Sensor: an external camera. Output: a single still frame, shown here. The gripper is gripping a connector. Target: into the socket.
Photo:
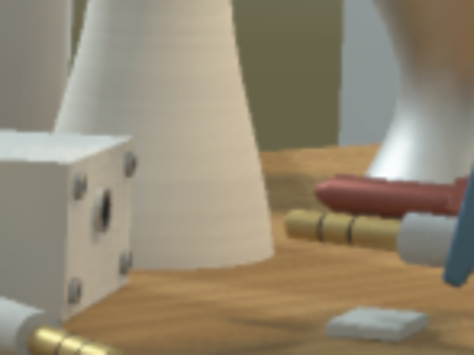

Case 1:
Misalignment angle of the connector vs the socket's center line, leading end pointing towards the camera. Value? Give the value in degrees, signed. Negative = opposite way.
-20.3
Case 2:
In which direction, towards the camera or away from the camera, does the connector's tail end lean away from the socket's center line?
Towards
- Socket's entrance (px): (106, 210)
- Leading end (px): (289, 223)
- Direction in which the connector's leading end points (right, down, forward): [-0.88, 0.01, 0.48]
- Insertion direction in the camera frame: [-0.99, -0.02, 0.15]
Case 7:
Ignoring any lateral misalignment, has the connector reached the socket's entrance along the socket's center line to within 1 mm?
No
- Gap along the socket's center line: 41.2 mm
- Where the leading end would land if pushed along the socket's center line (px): (105, 213)
